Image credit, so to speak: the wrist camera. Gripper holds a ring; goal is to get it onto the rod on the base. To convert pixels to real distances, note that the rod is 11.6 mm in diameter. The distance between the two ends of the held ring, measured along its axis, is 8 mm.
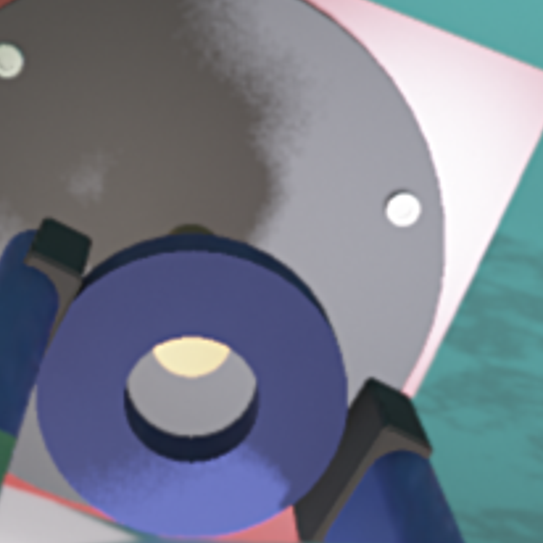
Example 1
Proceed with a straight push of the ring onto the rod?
Yes. It's lined up and straight, so push it straight on.
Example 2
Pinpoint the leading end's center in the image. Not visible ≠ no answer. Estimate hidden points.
[191, 377]
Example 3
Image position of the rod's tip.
[191, 338]
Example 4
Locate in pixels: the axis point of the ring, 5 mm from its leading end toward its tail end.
[191, 391]
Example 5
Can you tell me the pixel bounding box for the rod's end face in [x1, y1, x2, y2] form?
[152, 301, 230, 375]
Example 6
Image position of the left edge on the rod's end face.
[152, 339]
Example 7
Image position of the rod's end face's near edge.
[191, 301]
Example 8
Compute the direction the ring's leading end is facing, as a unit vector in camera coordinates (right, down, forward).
[0.00, -0.38, 0.92]
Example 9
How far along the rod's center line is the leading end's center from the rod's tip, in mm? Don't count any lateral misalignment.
18.1 mm
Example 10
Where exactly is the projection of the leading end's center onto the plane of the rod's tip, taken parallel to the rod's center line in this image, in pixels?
[191, 330]
